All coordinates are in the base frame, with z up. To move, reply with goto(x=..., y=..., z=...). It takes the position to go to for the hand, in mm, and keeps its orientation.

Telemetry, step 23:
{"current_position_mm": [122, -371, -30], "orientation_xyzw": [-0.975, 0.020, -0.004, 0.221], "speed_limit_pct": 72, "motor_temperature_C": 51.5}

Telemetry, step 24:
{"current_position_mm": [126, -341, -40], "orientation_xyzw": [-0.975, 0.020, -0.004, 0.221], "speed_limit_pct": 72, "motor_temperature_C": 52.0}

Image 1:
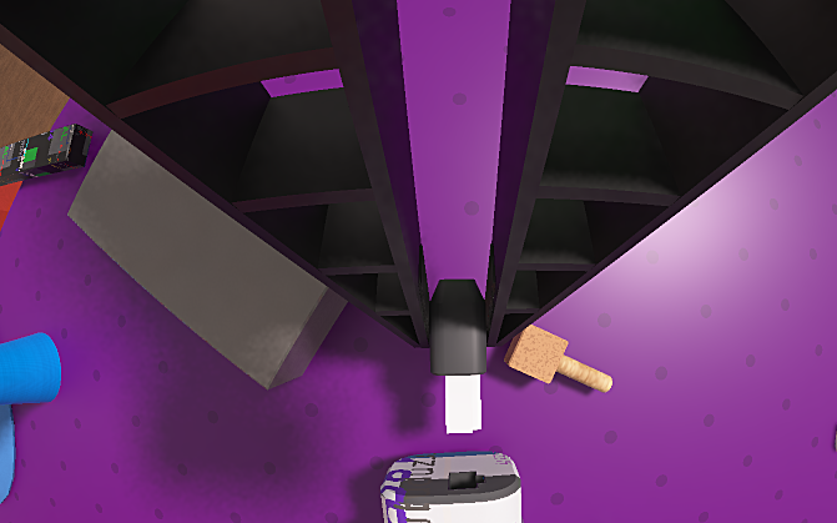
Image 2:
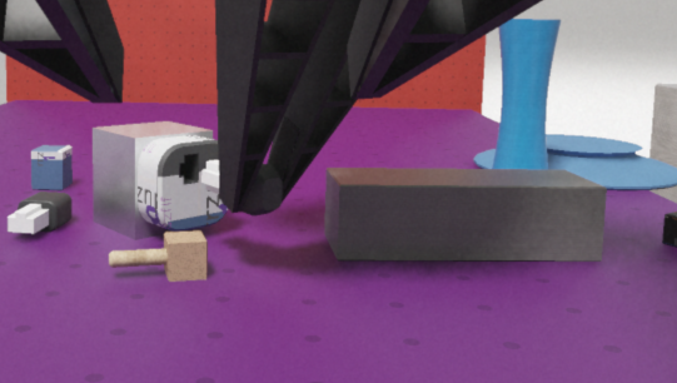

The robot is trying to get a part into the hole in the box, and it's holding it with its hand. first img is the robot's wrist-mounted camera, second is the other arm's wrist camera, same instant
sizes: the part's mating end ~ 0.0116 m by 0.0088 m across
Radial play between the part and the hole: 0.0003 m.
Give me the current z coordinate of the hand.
-40
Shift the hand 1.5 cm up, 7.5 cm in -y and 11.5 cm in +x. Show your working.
Now at [126, -341, -40]
Move by [115, -75, 15]
x: 126 + 115 = 241
y: -341 - 75 = -416
z: -40 + 15 = -25
So: goto(x=241, y=-416, z=-25)
